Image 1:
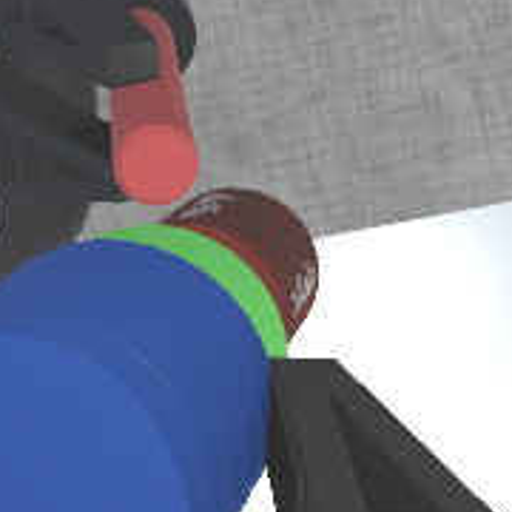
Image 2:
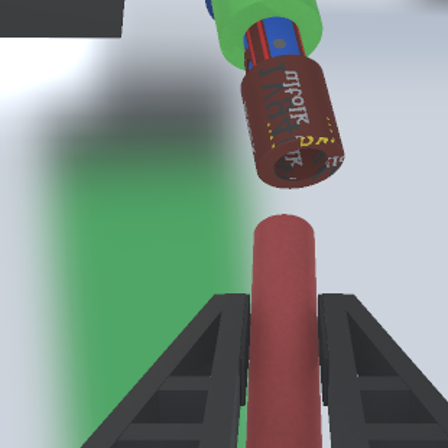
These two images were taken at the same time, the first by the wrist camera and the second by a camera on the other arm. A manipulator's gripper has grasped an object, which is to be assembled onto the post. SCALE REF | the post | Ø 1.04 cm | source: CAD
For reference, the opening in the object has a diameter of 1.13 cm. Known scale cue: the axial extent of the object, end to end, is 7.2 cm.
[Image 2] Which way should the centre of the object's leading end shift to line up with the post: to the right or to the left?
Left
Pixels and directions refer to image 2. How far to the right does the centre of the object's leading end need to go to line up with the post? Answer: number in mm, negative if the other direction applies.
-3.3
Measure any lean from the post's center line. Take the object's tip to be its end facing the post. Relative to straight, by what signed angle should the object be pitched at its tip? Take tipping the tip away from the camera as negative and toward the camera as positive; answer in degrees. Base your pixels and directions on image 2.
+16°
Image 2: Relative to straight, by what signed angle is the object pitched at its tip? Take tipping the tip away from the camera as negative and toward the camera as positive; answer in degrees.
-16°
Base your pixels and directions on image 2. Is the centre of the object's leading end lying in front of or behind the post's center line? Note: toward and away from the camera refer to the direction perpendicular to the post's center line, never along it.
Behind
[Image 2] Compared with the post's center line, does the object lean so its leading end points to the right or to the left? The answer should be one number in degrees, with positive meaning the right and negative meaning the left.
10
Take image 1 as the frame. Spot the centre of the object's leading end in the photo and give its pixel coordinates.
[235, 270]
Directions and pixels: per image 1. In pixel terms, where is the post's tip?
[156, 167]
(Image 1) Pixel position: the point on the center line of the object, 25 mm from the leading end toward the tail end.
[180, 329]
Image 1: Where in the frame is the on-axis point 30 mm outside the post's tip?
[168, 260]
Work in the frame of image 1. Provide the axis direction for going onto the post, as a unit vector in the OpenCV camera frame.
[0.02, -0.38, 0.92]
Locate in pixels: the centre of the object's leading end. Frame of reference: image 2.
[301, 165]
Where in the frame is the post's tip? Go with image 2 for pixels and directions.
[284, 232]
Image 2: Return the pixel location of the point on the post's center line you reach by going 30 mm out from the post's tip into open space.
[284, 124]
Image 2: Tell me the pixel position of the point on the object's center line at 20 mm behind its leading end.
[283, 87]
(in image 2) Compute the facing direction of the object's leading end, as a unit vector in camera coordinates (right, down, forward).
[0.18, 0.87, -0.45]
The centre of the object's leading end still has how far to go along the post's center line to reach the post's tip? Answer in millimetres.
26.1 mm
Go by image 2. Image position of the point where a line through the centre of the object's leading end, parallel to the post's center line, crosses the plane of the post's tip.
[303, 260]
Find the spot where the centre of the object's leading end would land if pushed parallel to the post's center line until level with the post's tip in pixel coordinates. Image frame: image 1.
[216, 188]
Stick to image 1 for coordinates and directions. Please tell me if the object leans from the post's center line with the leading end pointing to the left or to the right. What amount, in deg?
15° right
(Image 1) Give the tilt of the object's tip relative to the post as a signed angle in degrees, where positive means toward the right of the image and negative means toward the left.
+15°
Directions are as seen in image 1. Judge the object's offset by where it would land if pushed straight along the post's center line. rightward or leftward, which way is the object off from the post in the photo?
rightward
